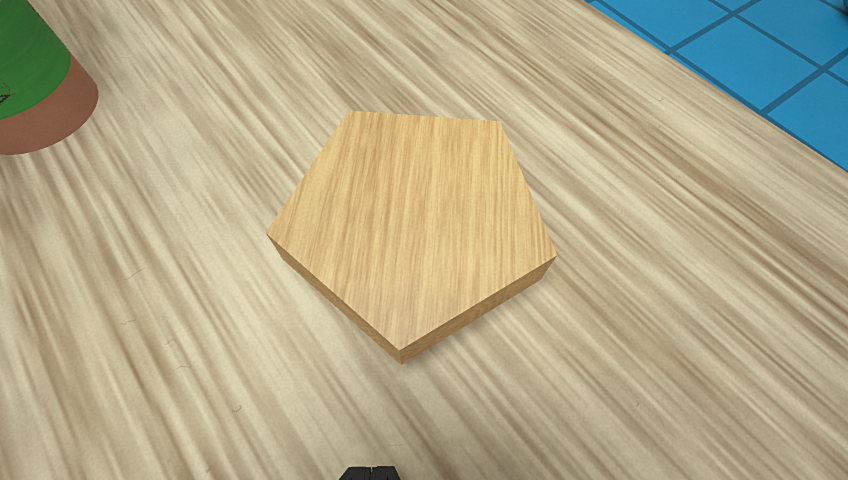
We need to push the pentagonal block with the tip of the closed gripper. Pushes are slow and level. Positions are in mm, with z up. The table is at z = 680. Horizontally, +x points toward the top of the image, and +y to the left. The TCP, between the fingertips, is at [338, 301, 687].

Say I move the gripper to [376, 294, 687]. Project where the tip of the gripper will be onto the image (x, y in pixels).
[405, 314]

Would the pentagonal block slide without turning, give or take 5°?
Yes
